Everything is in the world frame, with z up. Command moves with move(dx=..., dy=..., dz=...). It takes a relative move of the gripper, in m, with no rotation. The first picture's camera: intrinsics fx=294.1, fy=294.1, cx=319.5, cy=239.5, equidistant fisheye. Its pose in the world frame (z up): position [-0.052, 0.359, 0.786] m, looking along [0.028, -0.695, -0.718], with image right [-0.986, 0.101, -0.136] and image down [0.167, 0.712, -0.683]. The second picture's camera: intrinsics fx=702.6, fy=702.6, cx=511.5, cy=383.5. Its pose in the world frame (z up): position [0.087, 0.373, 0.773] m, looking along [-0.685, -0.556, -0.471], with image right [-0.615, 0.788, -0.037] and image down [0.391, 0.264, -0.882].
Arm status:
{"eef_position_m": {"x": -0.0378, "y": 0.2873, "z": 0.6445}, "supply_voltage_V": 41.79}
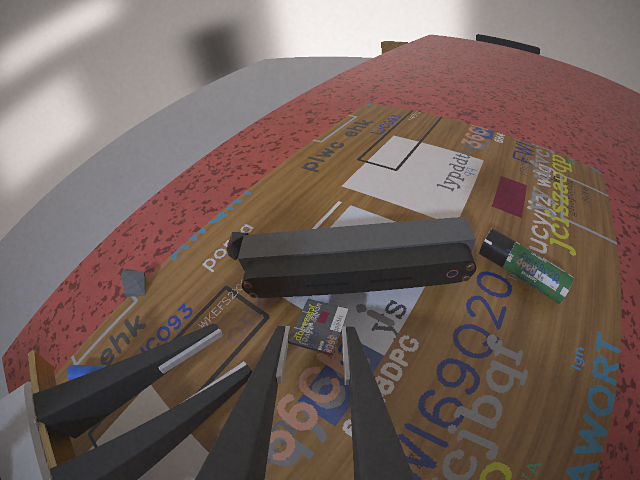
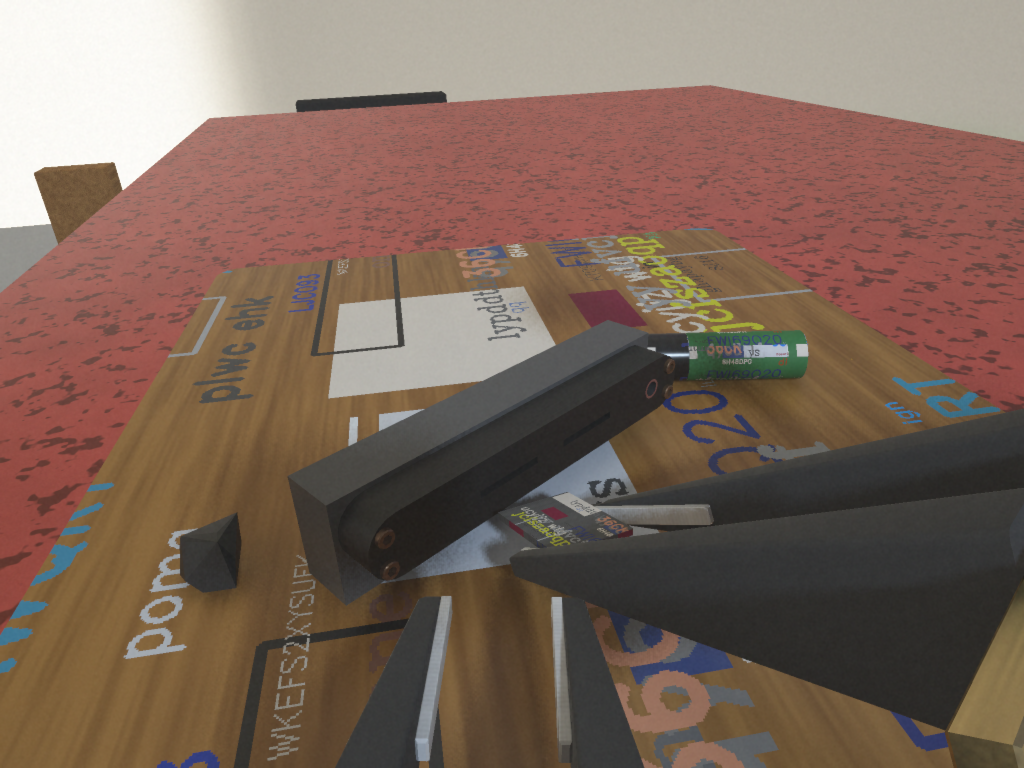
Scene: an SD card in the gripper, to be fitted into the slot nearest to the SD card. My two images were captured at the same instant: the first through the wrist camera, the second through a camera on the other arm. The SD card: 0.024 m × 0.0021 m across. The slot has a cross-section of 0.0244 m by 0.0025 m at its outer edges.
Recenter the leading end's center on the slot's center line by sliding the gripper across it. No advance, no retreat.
move(dx=-0.0004, dy=0.0000, dz=0.0053)
